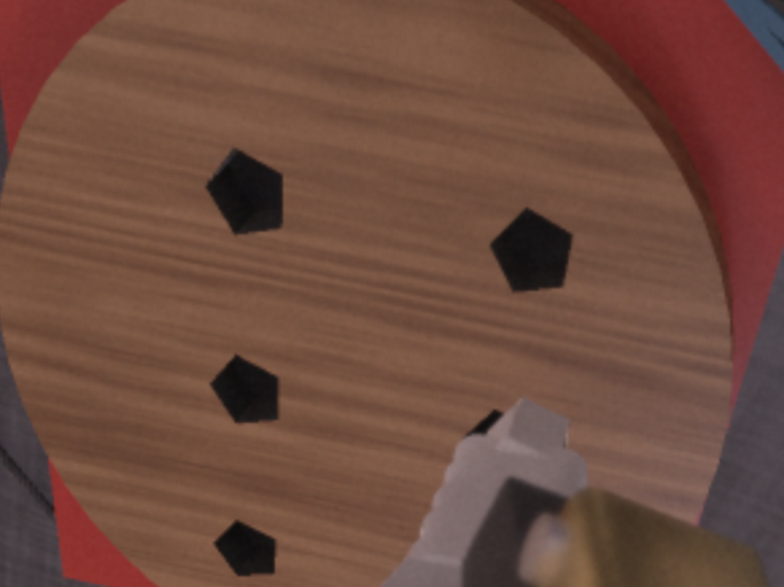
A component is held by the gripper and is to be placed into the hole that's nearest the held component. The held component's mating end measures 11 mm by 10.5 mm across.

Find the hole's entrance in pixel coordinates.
(532, 253)
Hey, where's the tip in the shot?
(531, 437)
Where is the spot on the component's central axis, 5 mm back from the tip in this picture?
(526, 452)
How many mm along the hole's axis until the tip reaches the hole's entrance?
42 mm
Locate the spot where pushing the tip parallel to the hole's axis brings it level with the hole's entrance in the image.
(569, 310)
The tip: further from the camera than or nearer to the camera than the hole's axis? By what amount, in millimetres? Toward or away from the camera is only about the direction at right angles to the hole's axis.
further, 6 mm
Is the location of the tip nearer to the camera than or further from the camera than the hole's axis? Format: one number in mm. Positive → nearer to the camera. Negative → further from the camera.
-6
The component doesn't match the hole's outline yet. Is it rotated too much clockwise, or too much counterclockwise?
It's rotated too much counterclockwise.
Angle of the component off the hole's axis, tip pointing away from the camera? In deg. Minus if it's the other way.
5
